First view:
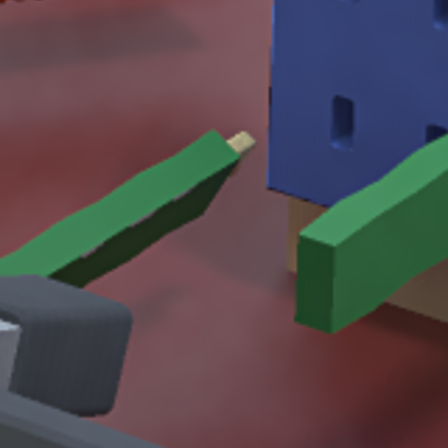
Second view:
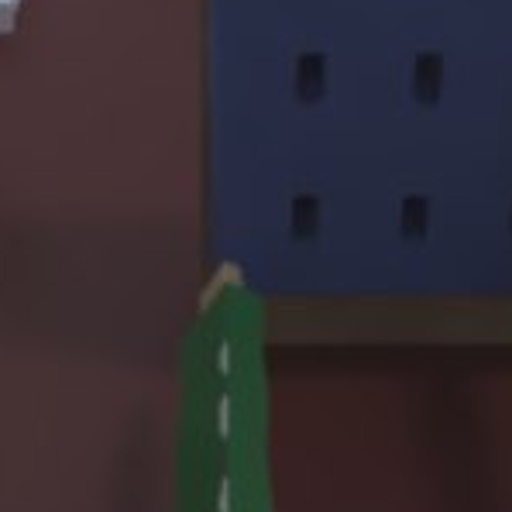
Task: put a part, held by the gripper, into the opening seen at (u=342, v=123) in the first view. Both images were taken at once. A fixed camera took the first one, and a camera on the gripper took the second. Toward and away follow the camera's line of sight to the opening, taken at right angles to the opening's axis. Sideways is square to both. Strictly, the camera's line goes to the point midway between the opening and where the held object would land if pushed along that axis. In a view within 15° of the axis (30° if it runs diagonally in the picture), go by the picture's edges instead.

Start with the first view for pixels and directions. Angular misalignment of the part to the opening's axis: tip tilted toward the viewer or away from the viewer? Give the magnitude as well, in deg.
0°

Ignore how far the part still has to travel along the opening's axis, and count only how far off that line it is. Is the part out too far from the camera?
Yes

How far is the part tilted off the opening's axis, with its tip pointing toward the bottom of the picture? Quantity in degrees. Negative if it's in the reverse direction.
0

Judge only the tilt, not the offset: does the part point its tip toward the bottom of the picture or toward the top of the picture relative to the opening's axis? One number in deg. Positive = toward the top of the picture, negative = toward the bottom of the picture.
0

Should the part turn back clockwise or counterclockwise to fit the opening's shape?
counterclockwise

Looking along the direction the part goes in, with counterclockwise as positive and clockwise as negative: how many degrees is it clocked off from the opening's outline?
-30°

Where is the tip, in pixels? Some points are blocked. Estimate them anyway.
(240, 152)

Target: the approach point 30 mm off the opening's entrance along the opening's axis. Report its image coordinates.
(146, 246)

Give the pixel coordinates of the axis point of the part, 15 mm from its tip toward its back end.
(141, 213)

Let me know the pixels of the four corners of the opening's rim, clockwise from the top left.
(332, 93), (355, 100), (352, 153), (330, 146)

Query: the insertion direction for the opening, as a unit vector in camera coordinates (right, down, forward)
[0.51, -0.45, 0.73]

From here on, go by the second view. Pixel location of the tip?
(220, 282)

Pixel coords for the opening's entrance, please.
(304, 219)

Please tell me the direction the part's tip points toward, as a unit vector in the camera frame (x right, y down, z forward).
[0.00, -0.50, 0.87]

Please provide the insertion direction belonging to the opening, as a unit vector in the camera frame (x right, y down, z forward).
[0.00, -0.50, 0.87]

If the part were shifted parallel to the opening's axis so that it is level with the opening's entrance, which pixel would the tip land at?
(221, 247)

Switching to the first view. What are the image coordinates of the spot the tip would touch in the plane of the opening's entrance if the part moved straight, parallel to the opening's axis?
(271, 133)
